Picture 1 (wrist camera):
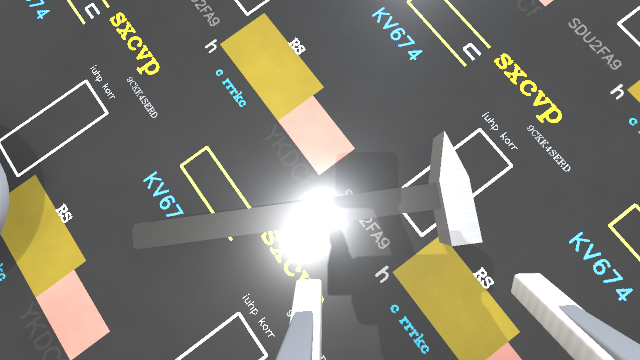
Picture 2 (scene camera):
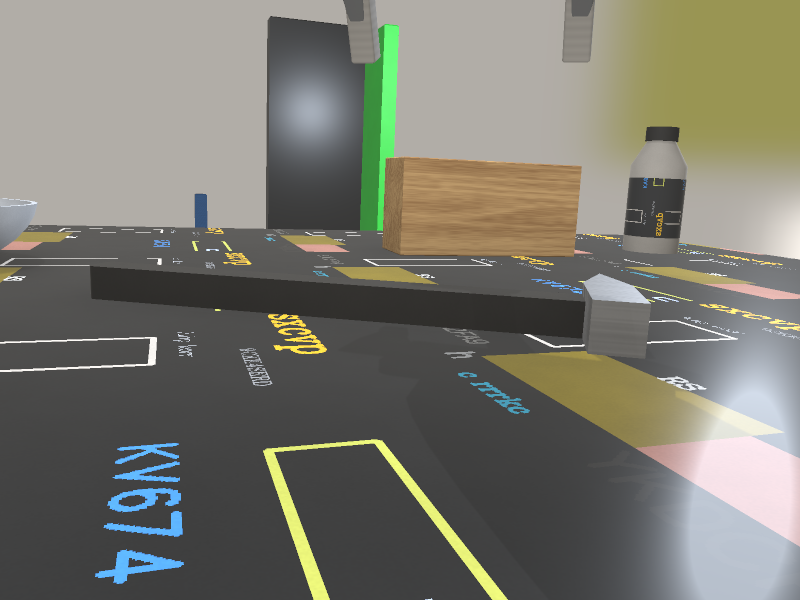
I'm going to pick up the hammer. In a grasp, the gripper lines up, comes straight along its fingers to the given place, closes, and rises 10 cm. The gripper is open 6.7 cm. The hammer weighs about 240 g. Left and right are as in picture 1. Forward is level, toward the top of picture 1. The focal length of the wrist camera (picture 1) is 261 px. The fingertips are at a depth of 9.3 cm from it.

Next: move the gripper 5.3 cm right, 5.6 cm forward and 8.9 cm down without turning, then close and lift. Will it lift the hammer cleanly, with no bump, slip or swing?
Yes

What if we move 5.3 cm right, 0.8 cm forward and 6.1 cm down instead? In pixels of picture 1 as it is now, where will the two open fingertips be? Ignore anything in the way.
(415, 245) and (531, 242)

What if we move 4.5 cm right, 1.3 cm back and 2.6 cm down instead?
(423, 304) and (578, 300)

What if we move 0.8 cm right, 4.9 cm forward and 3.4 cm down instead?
(339, 168) and (472, 163)

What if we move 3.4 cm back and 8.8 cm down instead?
(326, 302) and (425, 300)

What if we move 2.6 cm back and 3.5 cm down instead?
(324, 323) and (465, 320)

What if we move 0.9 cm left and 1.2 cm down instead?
(299, 279) and (467, 275)

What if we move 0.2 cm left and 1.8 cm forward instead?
(315, 237) and (500, 231)

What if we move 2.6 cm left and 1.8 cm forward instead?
(252, 237) and (434, 231)
